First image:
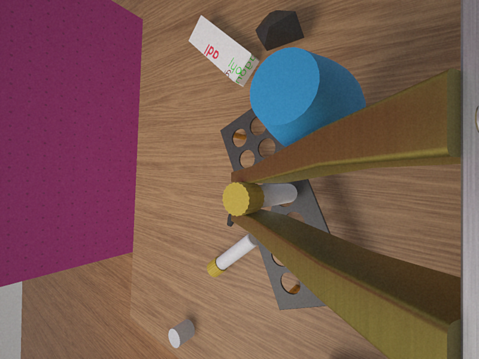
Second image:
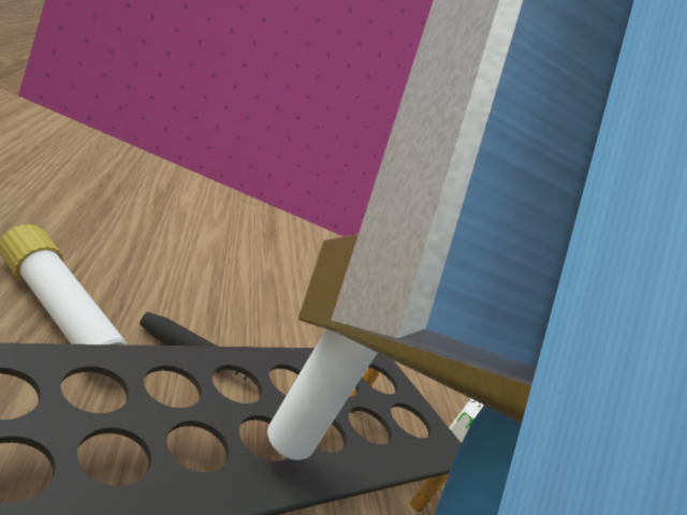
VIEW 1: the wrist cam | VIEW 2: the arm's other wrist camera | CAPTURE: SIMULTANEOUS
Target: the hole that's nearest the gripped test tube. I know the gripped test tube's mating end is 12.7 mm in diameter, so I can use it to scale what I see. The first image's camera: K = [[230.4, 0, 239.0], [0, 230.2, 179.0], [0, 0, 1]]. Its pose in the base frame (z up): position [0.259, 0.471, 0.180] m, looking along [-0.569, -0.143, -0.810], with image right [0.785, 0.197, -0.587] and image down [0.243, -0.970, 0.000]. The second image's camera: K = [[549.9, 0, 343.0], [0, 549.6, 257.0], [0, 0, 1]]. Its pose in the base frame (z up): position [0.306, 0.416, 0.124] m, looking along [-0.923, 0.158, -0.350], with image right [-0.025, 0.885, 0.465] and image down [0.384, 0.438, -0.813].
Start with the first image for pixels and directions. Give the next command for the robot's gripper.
Move the gripped test tube 2.0 mm down in the image and 6.5 mm away from the camera. Then guide it straight in.
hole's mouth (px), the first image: (284, 196)
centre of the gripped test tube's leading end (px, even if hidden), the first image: (288, 193)
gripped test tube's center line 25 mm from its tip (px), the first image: (271, 195)
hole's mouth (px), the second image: (266, 437)
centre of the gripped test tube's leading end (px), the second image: (289, 441)
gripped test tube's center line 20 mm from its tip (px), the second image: (326, 382)
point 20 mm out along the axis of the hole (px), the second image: (300, 380)
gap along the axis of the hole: 6.0 mm
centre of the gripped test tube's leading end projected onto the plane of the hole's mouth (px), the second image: (279, 458)
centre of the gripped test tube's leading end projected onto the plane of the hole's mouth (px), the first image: (292, 192)

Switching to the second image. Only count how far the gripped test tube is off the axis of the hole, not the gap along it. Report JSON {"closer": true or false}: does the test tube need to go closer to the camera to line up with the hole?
{"closer": false}
